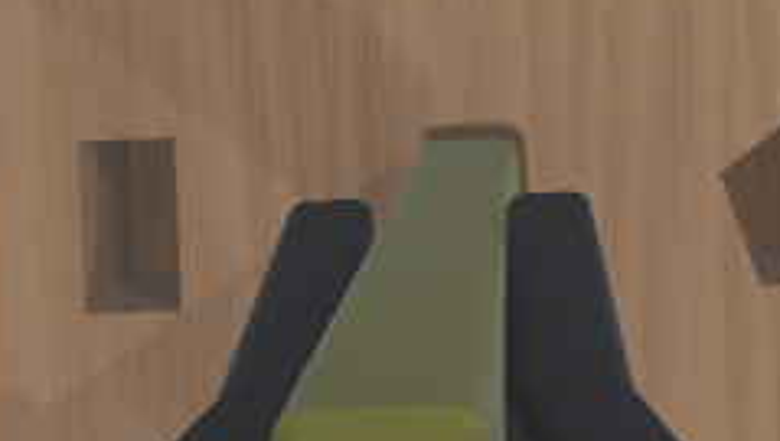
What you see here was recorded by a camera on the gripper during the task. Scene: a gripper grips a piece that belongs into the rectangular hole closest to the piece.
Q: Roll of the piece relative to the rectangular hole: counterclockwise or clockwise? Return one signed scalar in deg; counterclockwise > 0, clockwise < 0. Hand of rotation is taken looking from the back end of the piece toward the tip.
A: 0
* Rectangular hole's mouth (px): [473, 213]
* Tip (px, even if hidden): [472, 222]
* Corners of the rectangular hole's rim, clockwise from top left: [419, 128], [521, 124], [528, 298], [426, 302]
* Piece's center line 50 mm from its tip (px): [444, 343]
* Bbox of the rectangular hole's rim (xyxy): [419, 124, 528, 302]
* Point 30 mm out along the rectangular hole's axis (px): [459, 272]
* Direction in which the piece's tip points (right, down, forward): [0.00, -0.04, 1.00]
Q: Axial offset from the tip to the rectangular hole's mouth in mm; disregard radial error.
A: Can't tell exactly when looking along the axis: roughly 0 to 16 mm. A look from the side would help.
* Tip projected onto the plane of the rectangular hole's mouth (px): [474, 214]
